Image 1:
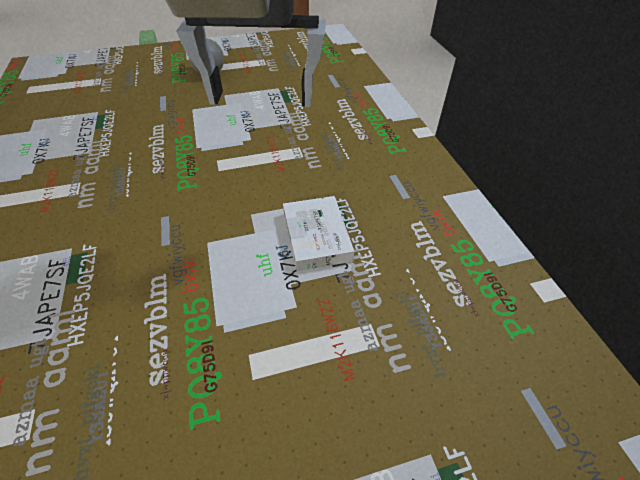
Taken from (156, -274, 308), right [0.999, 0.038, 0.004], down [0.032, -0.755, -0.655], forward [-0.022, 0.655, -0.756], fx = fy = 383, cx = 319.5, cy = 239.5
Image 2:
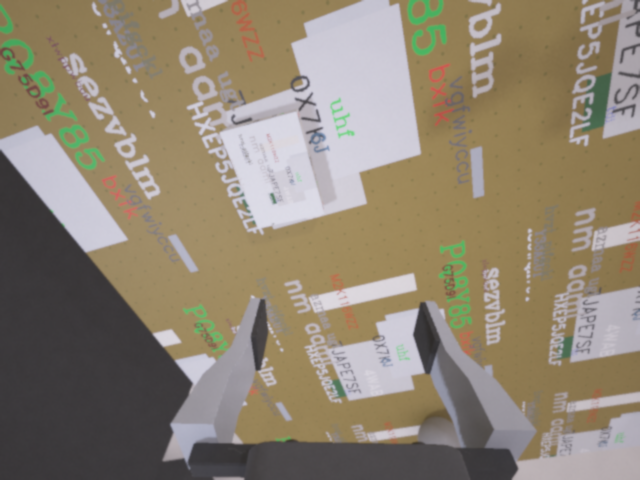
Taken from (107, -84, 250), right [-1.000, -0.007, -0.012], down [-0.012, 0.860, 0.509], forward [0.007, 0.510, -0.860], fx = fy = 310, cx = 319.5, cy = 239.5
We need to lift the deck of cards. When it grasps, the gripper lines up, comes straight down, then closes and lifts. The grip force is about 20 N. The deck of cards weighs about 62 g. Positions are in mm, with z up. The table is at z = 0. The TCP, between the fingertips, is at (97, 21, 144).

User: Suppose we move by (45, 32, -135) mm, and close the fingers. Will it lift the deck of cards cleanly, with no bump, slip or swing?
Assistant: No

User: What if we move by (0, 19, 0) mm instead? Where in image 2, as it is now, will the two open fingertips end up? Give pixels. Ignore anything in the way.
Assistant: (270, 344) and (409, 346)

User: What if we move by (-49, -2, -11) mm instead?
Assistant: (369, 297) and (510, 299)

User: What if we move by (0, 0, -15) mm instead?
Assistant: (271, 294) and (408, 296)

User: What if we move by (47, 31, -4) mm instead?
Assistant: (184, 352) and (314, 354)

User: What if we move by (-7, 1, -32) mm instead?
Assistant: (289, 275) and (413, 277)

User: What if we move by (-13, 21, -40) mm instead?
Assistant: (302, 294) and (415, 296)

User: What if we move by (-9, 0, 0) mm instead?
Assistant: (287, 316) and (436, 318)

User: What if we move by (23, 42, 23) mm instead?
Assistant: (217, 415) and (364, 418)
